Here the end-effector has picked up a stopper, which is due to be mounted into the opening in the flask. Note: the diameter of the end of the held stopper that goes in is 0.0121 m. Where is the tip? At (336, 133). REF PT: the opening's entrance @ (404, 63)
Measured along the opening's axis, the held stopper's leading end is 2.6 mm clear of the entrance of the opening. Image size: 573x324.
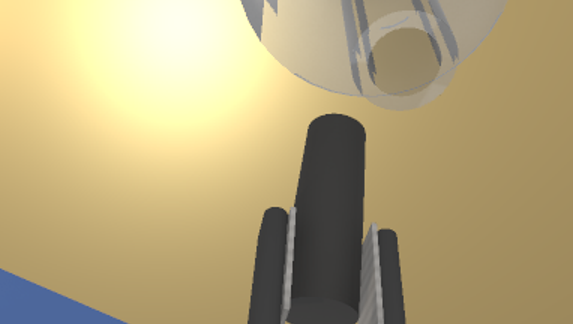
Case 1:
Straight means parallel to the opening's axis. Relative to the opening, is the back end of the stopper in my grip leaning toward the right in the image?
No
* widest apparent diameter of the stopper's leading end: 58 px
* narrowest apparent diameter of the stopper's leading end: 38 px
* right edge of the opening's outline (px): (441, 55)
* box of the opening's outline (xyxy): [367, 27, 441, 96]
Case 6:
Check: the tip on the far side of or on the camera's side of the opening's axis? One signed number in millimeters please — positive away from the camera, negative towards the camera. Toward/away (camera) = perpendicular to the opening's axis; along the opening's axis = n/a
+9.6
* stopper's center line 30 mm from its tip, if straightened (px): (347, 240)
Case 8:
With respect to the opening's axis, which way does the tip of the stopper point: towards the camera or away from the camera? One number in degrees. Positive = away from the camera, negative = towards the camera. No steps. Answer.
-17
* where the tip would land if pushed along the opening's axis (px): (335, 125)
